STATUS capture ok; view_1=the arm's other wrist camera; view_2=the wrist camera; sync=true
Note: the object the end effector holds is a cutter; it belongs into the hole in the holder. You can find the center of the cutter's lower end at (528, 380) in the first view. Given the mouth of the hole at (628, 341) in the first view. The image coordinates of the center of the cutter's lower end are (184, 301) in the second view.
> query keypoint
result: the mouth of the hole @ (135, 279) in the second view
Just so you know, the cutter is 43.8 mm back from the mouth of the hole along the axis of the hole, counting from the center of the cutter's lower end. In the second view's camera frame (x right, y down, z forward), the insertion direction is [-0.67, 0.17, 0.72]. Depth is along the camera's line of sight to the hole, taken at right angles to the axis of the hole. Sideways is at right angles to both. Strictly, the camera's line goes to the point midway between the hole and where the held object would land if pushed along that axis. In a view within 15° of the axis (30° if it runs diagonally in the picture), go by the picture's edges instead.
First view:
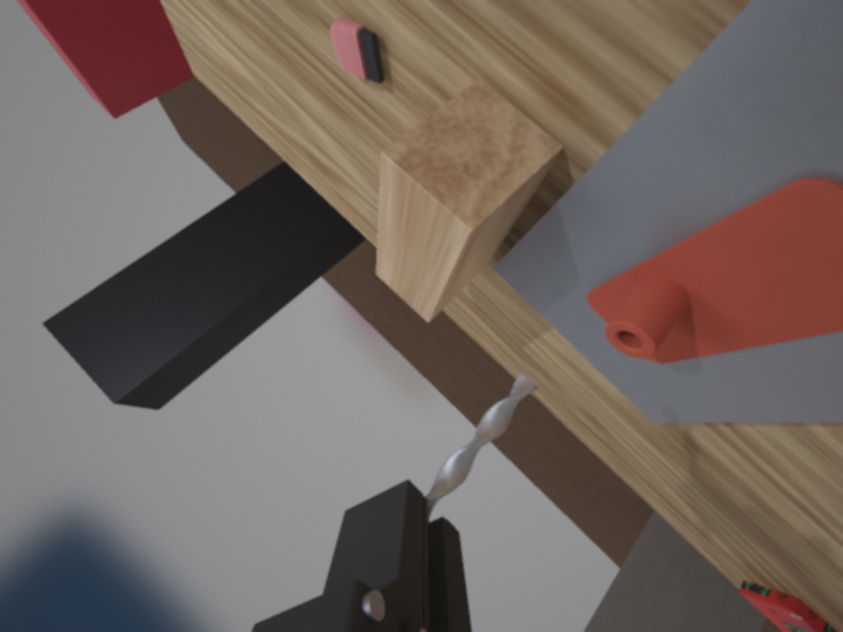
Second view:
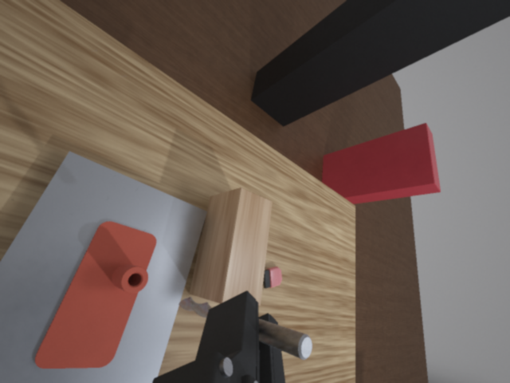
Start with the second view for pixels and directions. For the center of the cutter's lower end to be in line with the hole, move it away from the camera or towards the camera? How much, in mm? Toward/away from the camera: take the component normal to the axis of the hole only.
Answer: towards, 22.3 mm
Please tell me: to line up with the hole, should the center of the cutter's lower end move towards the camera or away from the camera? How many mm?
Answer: towards, 22.3 mm
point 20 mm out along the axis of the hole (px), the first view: (601, 378)
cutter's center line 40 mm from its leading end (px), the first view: (452, 474)
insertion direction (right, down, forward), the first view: [0.68, -0.66, 0.32]
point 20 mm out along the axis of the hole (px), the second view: (143, 282)
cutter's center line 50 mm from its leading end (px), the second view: (228, 318)
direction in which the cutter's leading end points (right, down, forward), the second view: [-0.67, 0.17, 0.72]
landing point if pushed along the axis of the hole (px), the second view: (159, 292)
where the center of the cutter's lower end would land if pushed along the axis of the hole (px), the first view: (597, 297)
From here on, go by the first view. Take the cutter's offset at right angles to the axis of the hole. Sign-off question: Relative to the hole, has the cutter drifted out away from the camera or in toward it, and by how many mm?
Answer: In toward the camera, 12.8 mm
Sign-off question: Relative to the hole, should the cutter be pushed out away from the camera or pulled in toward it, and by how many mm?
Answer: Out away from the camera, 12.8 mm
